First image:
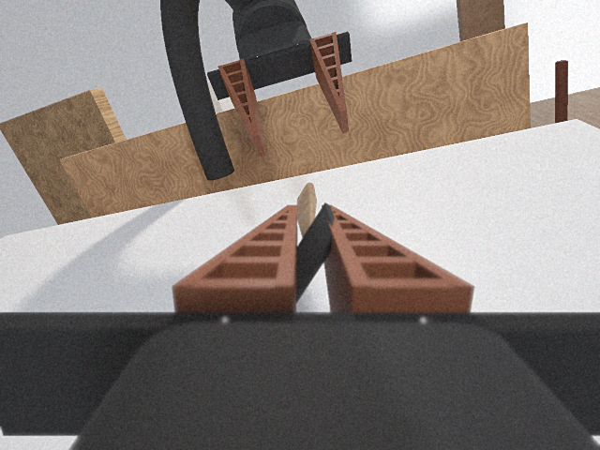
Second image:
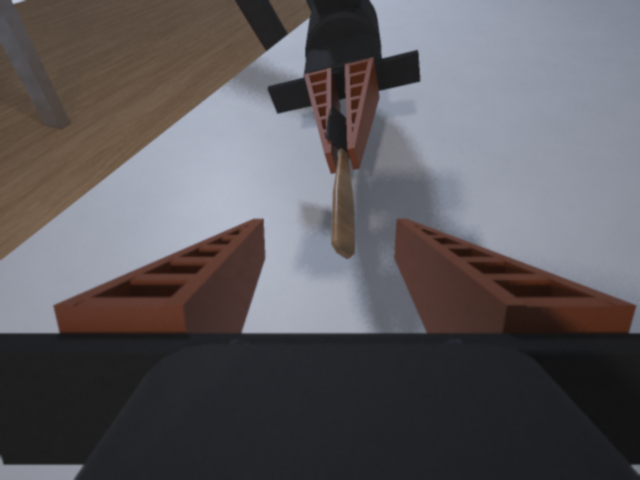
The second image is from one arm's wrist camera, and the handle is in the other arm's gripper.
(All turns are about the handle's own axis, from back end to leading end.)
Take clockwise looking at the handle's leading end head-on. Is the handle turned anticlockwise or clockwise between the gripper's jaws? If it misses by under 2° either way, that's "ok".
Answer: Anticlockwise
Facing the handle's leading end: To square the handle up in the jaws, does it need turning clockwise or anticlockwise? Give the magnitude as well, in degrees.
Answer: Clockwise, 31°
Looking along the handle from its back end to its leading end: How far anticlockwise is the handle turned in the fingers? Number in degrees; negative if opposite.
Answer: -31
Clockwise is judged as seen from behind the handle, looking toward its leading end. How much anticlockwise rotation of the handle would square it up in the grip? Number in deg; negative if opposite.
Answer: +31
